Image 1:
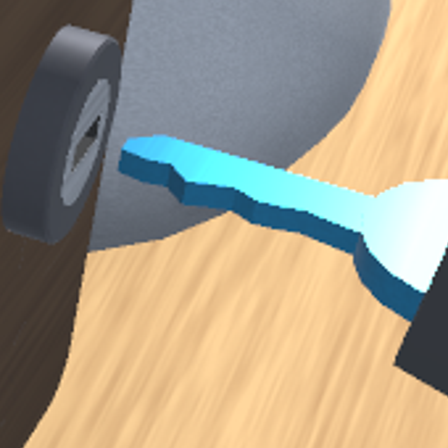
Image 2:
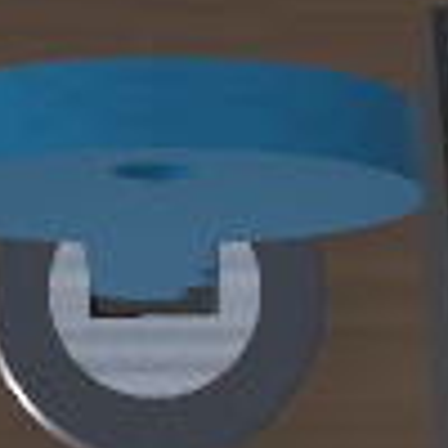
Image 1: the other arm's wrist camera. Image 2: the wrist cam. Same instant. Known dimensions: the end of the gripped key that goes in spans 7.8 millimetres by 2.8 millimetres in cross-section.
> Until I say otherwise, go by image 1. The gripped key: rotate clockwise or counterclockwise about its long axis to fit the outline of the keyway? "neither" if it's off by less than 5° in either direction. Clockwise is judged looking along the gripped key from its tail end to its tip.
neither

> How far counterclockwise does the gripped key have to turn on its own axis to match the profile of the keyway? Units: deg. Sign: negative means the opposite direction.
0

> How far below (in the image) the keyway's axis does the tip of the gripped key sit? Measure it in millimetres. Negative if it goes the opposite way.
0.2
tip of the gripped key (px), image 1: (122, 155)
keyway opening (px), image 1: (85, 142)
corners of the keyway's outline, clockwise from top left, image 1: (101, 110), (96, 139), (70, 174), (75, 146)
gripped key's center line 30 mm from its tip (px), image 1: (404, 239)
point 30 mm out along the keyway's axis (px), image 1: (365, 224)
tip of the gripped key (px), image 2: (155, 279)
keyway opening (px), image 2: (154, 290)
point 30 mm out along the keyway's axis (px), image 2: (154, 213)
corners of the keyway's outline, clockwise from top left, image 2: (90, 264), (219, 263), (220, 316), (89, 317)
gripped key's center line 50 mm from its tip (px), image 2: (157, 102)
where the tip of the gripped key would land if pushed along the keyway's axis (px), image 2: (155, 287)
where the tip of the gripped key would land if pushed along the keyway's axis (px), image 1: (85, 144)
